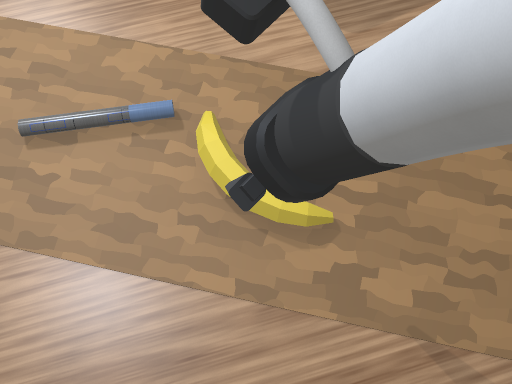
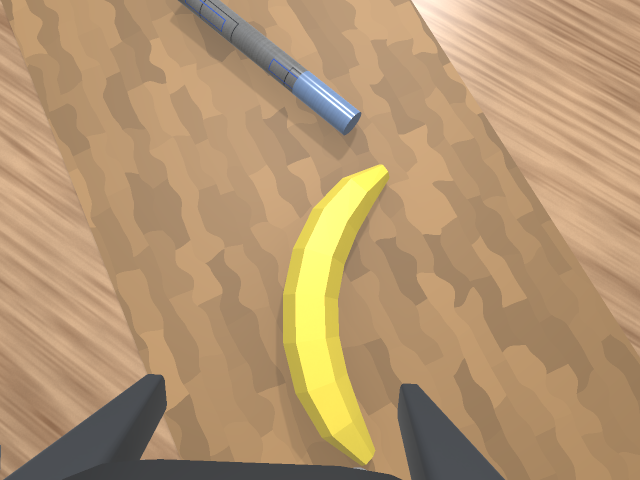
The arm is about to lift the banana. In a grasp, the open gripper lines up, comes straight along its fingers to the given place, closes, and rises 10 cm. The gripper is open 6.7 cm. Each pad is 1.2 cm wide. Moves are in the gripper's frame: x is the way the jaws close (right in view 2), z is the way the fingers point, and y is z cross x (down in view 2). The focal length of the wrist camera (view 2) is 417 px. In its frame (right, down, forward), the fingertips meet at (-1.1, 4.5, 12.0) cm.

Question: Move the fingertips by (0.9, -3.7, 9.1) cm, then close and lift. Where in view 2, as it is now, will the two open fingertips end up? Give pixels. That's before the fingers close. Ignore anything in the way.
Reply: (249, 199) and (392, 204)

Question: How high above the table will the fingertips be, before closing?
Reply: 4.3 cm

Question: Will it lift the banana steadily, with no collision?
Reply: No.

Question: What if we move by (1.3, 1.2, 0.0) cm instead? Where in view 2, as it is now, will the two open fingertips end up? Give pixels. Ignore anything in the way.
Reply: (214, 427) and (440, 436)

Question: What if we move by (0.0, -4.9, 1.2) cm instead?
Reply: (168, 217) and (406, 225)
